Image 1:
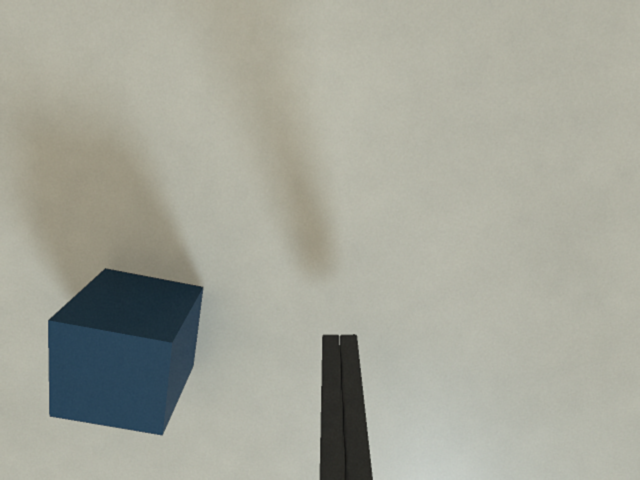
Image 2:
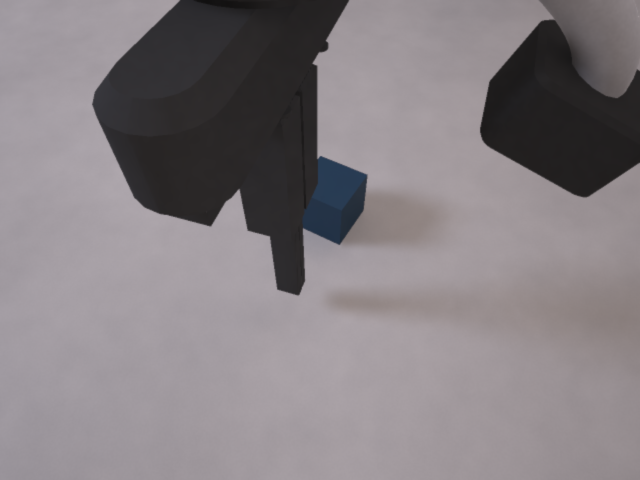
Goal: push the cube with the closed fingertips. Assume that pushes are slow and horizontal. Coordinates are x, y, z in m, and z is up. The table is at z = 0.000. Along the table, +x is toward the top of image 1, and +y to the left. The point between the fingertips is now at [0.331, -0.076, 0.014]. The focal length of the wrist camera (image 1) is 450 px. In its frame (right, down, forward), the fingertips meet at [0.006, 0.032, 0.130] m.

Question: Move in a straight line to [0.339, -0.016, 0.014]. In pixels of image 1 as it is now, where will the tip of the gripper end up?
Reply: [130, 324]

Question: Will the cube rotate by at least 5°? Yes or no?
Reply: Yes
